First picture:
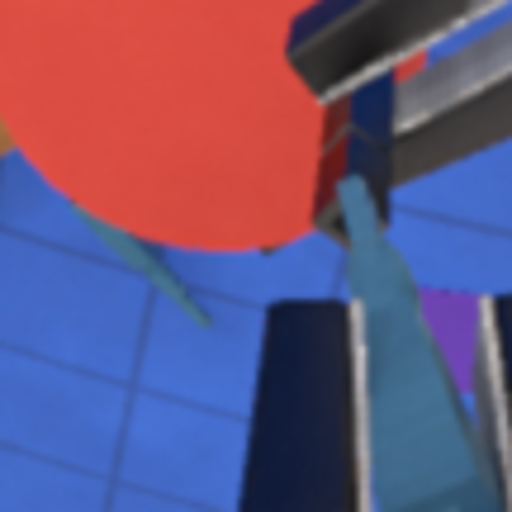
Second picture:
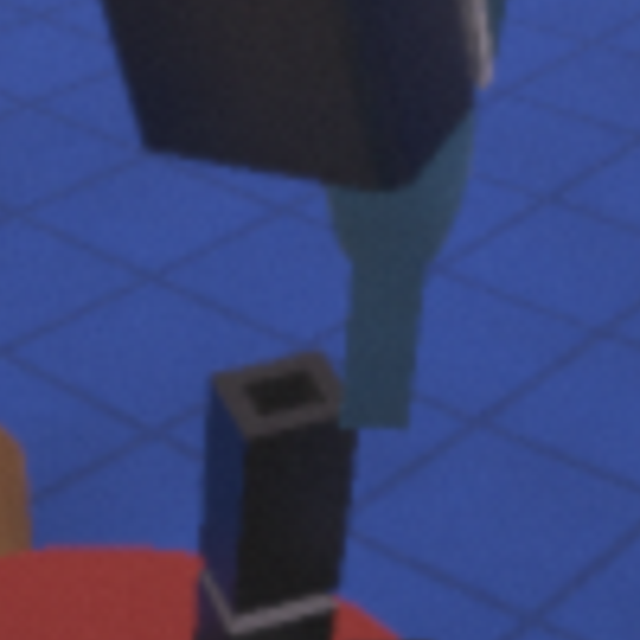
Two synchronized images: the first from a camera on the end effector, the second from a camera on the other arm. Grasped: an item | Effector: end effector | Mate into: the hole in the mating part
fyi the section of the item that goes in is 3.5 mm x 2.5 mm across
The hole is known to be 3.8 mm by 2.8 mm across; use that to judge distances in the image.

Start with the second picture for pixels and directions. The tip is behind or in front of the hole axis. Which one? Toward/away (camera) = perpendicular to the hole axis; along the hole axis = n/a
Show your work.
The second picture: tip at (374, 411), hole at (284, 392)
The first picture: tip at (354, 191), hole at (350, 225)
Let g be the gap along the axis, d the offset away from the second picture's camera, and s the offset to the right in the second picture
s ≈ 4.8 mm
In the second picture it looks -0.7 mm out along the axis: 0.75 g + 0.66 d - 0.02 s = -0.7
In the first picture it looks 0.1 mm across the axis (right is positive): -0.88 d - 0.47 s = 0.1
Solving: g = 1.6 mm, d = -2.7 mm
Answer: in front

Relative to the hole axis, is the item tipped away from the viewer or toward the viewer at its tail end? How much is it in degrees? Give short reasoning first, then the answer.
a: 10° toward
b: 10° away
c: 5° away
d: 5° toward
If it were straight, the item would be seen about 48° from end-on
It's seen about 38° from end-on
Its tail end leans 48 - 38 = 10° toward the viewer, so its tip points away from the viewer
Answer: a
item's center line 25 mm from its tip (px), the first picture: (391, 320)
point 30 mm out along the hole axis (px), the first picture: (334, 403)
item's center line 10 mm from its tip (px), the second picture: (386, 285)
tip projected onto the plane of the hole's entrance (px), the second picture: (371, 433)
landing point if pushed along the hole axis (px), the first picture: (355, 183)

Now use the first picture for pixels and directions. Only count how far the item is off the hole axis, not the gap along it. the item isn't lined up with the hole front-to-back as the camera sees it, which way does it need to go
back, away from the camera

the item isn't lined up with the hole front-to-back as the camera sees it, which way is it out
forward, toward the camera
